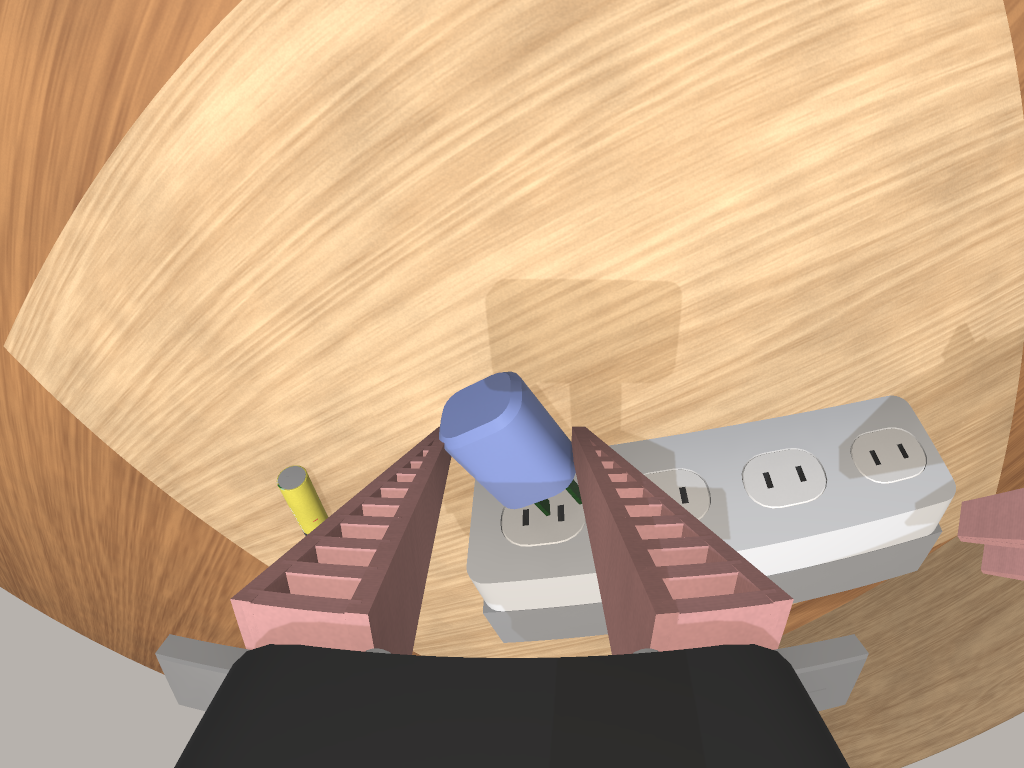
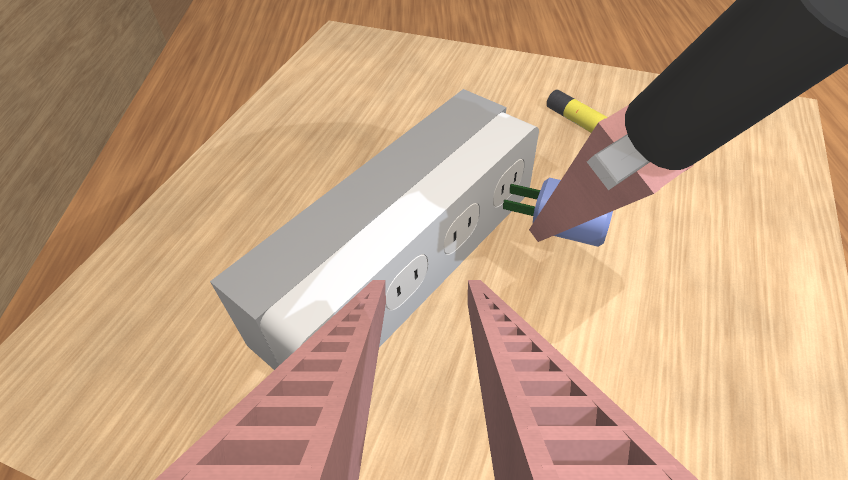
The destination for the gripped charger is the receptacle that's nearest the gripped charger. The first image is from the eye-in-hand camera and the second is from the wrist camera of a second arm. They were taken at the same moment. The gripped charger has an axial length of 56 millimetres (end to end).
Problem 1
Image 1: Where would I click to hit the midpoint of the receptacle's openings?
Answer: [543, 515]

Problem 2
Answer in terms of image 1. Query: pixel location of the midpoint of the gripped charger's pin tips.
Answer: [564, 503]

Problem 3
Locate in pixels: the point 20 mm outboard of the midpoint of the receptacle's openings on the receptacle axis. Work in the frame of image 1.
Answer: [531, 481]

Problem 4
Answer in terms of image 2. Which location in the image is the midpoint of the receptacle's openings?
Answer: [509, 183]

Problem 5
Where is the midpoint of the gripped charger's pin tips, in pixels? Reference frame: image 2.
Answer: [506, 196]

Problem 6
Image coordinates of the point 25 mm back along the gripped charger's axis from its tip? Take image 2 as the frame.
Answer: [551, 206]

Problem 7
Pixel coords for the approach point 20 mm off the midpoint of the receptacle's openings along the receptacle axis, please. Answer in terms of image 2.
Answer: [539, 198]

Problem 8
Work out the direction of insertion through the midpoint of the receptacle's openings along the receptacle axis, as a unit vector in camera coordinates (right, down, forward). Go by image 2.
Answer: [-0.77, -0.46, 0.43]

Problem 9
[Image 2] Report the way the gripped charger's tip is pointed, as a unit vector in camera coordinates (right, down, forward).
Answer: [-0.93, -0.25, 0.28]

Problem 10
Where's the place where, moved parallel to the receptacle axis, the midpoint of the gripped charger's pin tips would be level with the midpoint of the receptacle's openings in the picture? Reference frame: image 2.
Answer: [500, 193]

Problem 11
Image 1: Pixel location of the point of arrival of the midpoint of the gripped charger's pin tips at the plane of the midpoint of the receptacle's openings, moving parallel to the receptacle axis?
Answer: [566, 509]

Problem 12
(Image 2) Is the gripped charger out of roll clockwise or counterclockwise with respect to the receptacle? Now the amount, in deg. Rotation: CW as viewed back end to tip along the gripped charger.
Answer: 2 degrees counterclockwise

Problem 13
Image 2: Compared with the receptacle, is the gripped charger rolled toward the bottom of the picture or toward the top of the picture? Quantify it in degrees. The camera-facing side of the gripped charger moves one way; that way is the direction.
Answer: 2 degrees down

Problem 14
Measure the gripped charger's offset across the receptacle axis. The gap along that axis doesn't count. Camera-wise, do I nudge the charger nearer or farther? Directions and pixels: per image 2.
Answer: farther

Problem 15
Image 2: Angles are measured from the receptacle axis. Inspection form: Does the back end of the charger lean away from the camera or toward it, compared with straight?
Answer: The back end leans 11° away from the camera.

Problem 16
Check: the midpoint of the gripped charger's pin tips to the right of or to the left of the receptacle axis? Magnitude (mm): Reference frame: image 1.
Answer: 8.4 mm right

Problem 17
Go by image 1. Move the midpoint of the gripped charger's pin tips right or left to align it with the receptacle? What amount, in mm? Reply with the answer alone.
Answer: 8.4 mm left
